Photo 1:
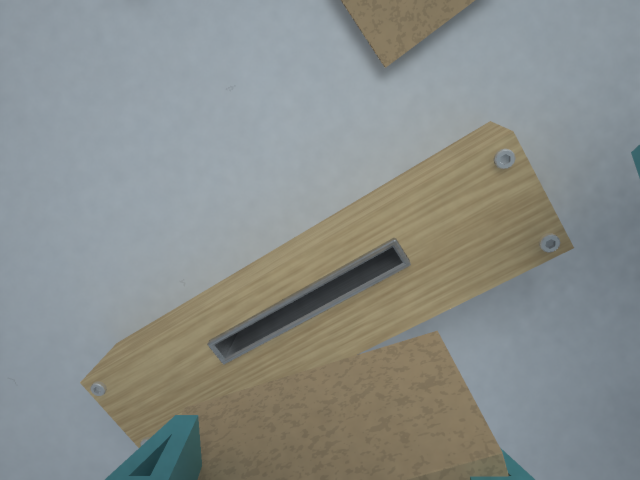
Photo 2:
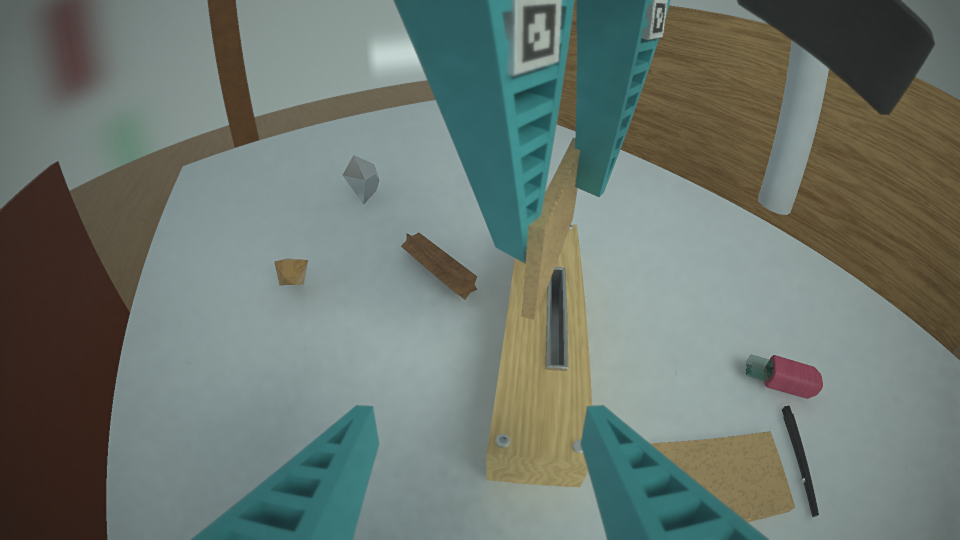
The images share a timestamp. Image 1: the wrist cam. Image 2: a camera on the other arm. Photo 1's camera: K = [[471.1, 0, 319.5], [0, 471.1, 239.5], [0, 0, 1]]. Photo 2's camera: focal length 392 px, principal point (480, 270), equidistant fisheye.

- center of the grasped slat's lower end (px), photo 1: (311, 377)
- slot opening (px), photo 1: (303, 307)
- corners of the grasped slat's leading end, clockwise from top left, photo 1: (184, 406), (437, 330), (442, 347), (192, 423)
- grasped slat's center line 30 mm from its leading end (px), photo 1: (308, 459)
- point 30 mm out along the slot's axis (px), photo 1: (287, 360)
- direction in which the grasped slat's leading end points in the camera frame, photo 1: [0.00, -0.26, 0.96]
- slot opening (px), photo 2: (557, 310)
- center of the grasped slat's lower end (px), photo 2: (551, 260)
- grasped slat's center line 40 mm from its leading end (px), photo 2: (560, 184)
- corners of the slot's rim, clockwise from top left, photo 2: (551, 268), (562, 268), (564, 364), (550, 363)
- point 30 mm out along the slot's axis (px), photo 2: (564, 261)
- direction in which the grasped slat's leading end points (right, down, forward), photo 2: [0.02, 0.72, 0.70]
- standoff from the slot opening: 32.4 mm
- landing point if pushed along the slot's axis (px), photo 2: (544, 314)
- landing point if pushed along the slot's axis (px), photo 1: (323, 317)
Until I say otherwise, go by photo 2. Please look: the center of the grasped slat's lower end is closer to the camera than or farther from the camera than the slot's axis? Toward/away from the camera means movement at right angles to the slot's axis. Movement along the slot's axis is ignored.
closer
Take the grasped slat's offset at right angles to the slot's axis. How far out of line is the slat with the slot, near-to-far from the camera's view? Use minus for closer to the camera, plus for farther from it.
-4.3 mm
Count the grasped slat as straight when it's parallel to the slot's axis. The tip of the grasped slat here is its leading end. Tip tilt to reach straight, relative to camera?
7° toward the camera.
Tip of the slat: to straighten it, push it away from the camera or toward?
Toward
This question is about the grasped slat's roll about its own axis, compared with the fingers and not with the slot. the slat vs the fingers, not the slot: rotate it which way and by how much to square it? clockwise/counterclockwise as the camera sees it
clockwise, 19°
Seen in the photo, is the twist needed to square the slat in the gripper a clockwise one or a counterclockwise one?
It's a clockwise twist.
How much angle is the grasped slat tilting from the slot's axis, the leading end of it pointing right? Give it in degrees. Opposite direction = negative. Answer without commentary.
-1
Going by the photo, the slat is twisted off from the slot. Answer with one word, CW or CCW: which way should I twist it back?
CCW
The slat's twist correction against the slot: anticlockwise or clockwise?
The twist correction is anticlockwise.
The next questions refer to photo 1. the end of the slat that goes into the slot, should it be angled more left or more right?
right
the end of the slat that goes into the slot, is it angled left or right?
left
